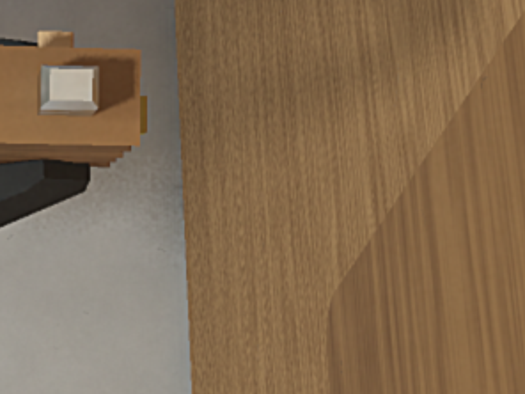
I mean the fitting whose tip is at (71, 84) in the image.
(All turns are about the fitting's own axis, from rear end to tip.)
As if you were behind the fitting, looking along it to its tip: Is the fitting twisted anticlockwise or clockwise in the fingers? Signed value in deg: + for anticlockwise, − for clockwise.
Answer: 4.2
